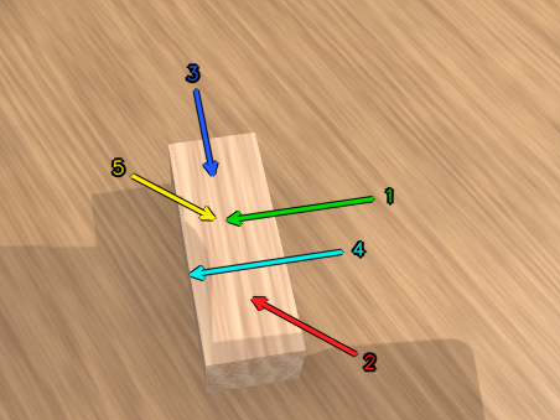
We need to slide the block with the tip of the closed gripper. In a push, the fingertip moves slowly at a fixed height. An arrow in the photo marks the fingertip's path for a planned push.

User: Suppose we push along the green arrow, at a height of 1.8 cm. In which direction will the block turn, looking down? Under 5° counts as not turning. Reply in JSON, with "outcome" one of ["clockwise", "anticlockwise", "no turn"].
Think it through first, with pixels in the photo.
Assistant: The push goes from (371, 199) to (229, 219).
In the photo, it goes mostly left.
The center of mass is at (231, 258).
The push's line passes above the center of mass.
Pushing left, above the center of mass, turns it counterclockwise.
Answer: {"outcome": "anticlockwise"}
